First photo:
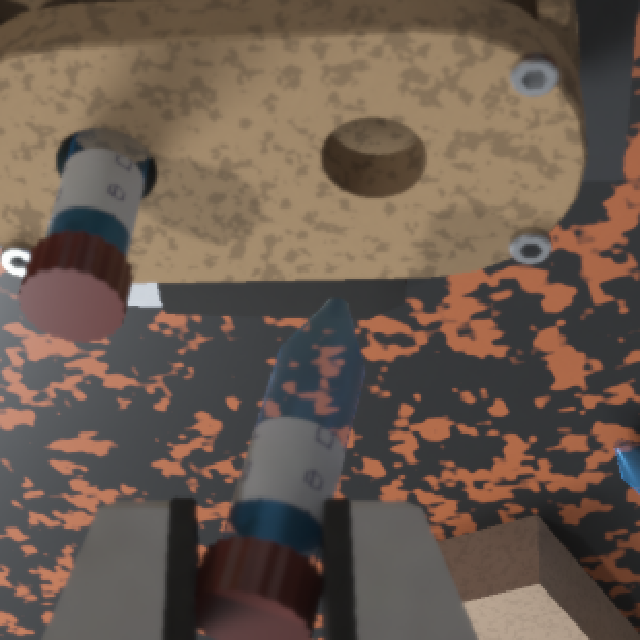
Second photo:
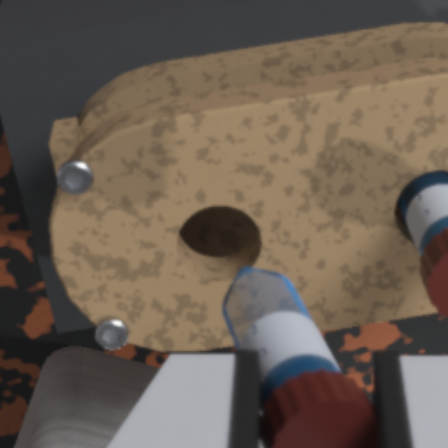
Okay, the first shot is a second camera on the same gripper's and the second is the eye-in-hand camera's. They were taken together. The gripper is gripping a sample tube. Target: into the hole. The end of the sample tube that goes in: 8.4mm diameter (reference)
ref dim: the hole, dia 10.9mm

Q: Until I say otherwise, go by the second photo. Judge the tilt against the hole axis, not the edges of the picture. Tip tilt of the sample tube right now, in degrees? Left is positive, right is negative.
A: +8°

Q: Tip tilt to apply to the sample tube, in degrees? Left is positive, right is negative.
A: -8°

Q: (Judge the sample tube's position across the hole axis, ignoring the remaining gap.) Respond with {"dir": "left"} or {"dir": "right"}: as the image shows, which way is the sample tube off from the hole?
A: {"dir": "right"}

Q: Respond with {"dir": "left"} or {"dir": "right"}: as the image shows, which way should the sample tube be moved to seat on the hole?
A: {"dir": "left"}

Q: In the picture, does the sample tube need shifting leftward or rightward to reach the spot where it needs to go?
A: It needs shifting leftward.

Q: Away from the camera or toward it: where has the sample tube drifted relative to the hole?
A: Toward it

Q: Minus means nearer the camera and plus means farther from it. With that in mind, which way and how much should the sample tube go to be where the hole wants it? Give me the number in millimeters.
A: +4.1 mm

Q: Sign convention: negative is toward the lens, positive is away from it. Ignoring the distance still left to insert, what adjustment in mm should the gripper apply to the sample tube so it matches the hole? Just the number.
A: 4.1
